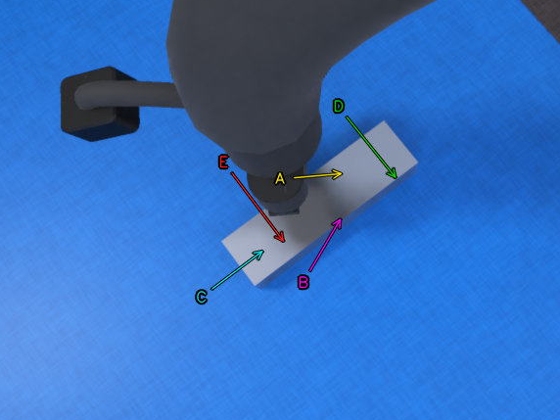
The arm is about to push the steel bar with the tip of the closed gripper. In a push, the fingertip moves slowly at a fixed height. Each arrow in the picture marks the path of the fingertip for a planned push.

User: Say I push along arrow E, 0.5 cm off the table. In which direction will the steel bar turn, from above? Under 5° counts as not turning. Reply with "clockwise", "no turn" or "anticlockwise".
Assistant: anticlockwise
